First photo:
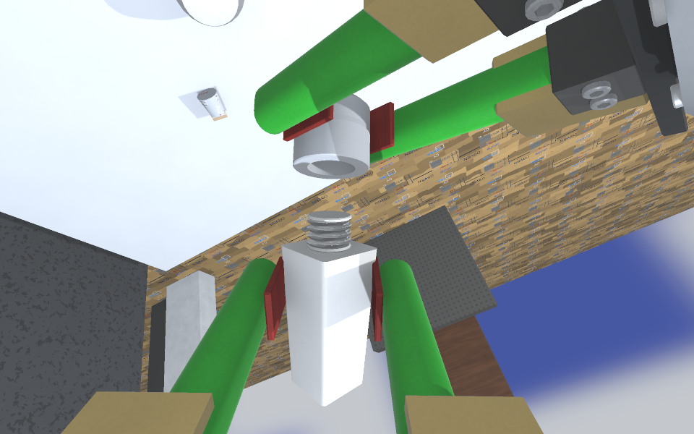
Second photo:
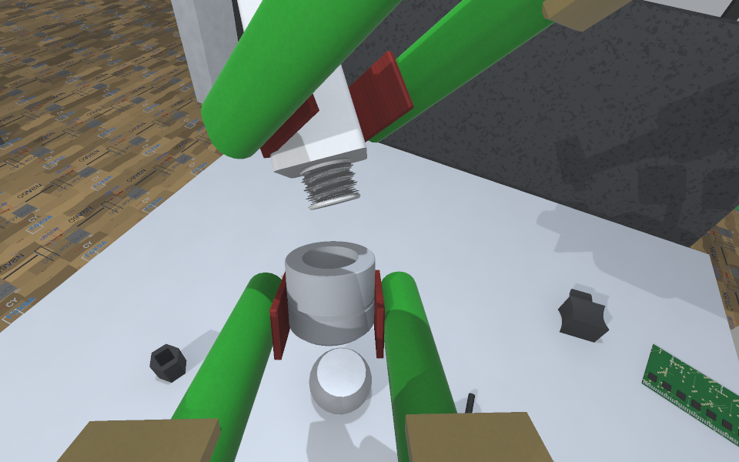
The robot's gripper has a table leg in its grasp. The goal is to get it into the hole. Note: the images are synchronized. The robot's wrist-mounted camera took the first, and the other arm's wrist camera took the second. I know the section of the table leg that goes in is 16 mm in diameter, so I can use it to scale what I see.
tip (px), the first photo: (329, 214)
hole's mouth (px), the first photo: (331, 168)
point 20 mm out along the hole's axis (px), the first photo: (329, 222)
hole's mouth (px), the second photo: (330, 256)
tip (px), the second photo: (335, 203)
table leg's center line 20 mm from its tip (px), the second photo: (317, 136)
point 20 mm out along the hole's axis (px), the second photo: (328, 193)
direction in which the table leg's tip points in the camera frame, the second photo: [0.25, 0.97, 0.06]
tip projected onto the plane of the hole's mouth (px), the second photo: (336, 259)
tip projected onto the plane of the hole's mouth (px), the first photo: (330, 165)
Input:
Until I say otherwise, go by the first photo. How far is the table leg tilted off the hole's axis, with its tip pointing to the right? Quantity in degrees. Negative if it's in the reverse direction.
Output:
-1
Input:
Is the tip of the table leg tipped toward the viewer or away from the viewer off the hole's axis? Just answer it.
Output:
toward
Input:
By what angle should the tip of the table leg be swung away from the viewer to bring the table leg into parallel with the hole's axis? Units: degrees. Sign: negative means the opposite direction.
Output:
22
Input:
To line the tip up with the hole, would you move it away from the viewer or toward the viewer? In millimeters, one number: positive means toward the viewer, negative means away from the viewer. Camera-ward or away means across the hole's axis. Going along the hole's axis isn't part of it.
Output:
-3
